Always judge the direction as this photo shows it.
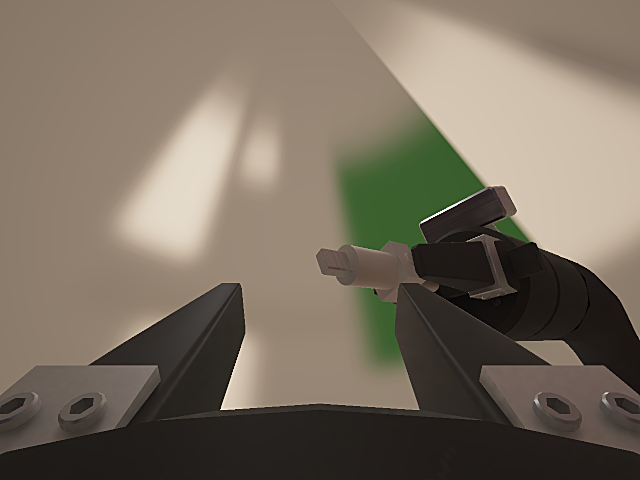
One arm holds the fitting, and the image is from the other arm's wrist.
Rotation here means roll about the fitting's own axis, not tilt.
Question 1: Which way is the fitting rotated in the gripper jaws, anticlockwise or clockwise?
Anticlockwise
